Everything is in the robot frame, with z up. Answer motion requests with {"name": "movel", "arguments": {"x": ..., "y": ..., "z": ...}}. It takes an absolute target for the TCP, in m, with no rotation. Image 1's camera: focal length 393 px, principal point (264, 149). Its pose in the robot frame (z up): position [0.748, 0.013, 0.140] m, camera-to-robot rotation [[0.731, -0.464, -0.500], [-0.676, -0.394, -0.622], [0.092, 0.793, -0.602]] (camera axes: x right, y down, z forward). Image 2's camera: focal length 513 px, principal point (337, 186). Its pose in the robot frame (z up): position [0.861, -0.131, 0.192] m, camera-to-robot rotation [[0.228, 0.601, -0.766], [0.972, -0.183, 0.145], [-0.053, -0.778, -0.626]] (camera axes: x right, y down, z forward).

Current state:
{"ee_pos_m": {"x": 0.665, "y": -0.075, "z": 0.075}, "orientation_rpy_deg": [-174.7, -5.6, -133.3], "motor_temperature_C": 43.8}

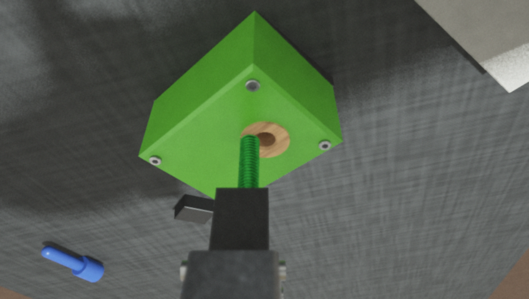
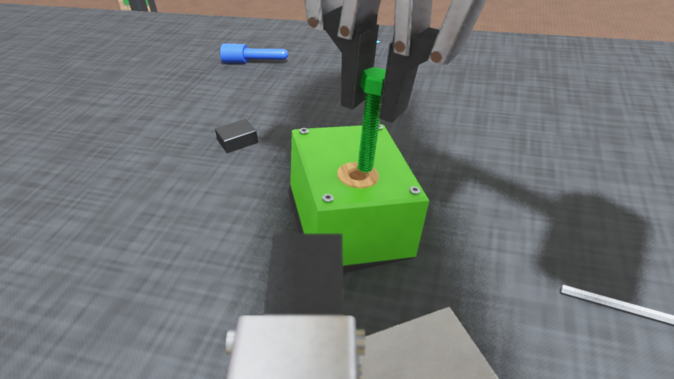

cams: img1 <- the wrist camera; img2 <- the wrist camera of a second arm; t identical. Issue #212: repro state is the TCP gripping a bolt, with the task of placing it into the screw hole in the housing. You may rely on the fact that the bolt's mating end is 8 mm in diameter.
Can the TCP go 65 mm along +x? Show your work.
Now at {"x": 0.665, "y": -0.075, "z": 0.075}
Move by {"x": 0.065, "y": 0.000, "z": 0.000}
x: 0.665 + 0.065 = 0.730
y: -0.075 + 0.000 = -0.075
z: 0.075 + 0.000 = 0.075
=> {"name": "movel", "arguments": {"x": 0.730, "y": -0.075, "z": 0.075}}
